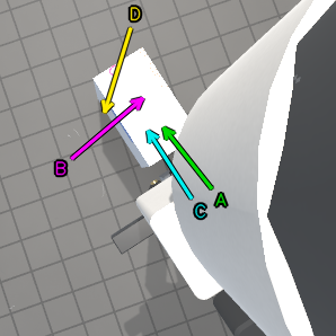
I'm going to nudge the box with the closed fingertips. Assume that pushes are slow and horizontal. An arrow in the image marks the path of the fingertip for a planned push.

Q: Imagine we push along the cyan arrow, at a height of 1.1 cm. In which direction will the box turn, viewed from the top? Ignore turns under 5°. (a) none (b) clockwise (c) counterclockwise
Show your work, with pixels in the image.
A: The push goes from (191, 197) to (148, 131).
In the image, it goes mostly up.
The center of mass is at (142, 114). Projected to the push's height, it's at (140, 118).
The push's line passes through the center of mass.
Pushing up, through the center of mass, slides it with almost no turn.
Answer: a
